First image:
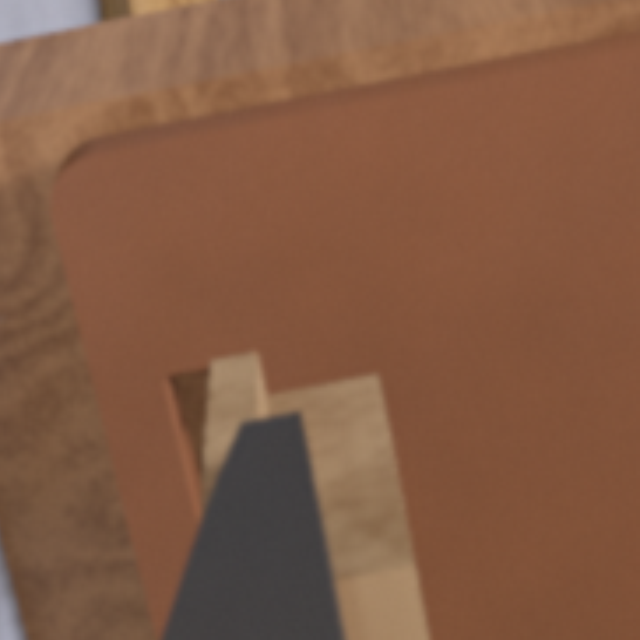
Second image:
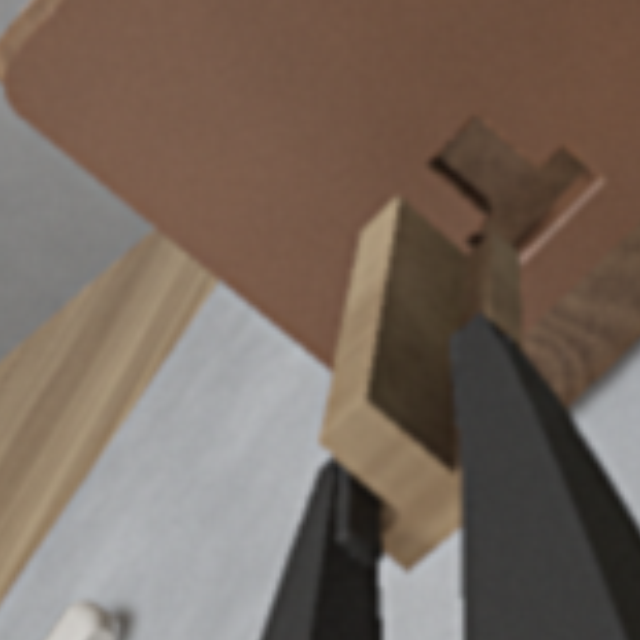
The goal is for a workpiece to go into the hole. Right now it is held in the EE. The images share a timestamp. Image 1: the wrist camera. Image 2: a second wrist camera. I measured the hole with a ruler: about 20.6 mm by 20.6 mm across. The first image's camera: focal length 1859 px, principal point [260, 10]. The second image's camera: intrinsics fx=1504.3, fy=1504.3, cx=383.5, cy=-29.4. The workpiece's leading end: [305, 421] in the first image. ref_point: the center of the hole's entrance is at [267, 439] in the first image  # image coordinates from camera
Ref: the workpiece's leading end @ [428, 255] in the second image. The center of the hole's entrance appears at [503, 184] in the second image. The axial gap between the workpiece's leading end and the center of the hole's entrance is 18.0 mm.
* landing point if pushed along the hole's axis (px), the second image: [424, 203]

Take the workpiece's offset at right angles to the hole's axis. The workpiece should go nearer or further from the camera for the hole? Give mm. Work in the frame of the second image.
Nearer, 1.3 mm.

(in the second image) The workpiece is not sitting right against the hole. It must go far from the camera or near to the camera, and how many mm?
Near to the camera, by 1.3 mm.
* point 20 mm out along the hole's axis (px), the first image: [266, 521]
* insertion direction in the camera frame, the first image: [0.01, -0.24, 0.97]
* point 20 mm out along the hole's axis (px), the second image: [515, 240]
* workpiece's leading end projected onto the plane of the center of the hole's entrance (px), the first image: [303, 354]

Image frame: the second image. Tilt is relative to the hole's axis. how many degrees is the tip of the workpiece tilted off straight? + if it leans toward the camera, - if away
+2°

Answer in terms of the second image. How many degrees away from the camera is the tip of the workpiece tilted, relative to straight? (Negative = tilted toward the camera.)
-2°
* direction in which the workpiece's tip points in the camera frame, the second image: [0.08, -0.30, 0.95]

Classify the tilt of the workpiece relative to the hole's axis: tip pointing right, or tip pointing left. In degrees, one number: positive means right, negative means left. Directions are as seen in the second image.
5
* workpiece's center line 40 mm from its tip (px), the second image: [409, 423]

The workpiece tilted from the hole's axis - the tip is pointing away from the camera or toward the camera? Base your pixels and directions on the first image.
away

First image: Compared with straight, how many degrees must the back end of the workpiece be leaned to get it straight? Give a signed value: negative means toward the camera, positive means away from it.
+6°
